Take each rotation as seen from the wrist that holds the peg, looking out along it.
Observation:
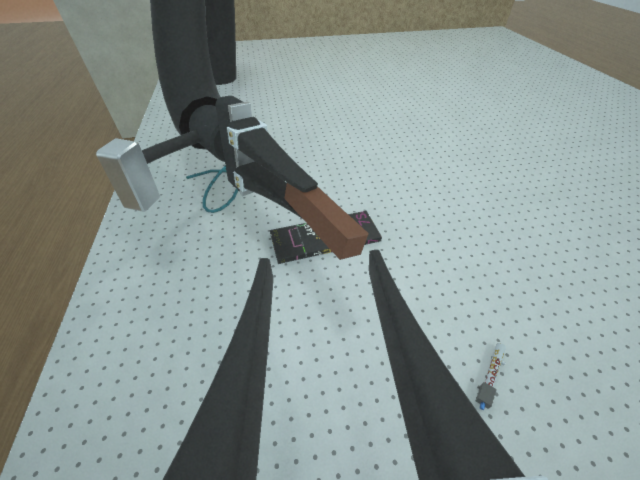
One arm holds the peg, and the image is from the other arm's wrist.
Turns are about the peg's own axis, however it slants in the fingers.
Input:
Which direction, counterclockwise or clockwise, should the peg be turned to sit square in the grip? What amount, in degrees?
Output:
clockwise, 10°
